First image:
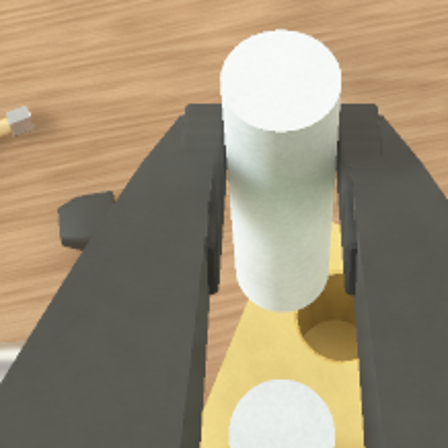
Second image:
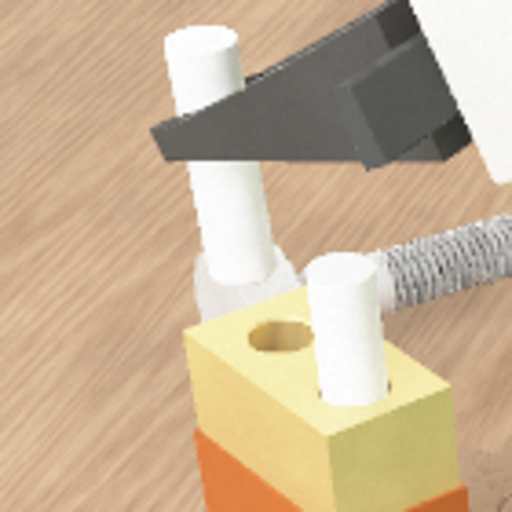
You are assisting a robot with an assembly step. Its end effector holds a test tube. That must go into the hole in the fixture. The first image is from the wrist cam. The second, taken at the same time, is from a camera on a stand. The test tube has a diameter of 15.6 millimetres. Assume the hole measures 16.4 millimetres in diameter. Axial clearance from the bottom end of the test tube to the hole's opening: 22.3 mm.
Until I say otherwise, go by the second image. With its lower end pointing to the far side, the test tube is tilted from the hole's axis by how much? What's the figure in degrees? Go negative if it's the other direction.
-2
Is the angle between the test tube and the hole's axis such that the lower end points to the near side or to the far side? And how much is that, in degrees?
2 deg to the near side
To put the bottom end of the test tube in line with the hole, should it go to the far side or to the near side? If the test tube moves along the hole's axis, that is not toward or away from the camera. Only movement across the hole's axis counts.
far side
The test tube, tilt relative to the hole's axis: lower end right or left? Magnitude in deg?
2 deg right
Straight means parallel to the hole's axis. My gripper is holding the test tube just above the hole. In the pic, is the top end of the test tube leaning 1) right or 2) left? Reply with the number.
2
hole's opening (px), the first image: (341, 315)
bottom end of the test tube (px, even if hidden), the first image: (282, 269)
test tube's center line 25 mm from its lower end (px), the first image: (281, 196)
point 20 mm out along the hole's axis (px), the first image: (346, 272)
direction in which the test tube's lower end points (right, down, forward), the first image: [0.03, 0.63, 0.77]
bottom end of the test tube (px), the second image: (243, 271)
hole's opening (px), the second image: (281, 334)
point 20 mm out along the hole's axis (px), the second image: (271, 260)
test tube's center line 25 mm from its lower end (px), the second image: (225, 171)
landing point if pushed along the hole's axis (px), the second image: (256, 355)
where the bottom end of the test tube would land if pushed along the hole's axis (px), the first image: (282, 317)
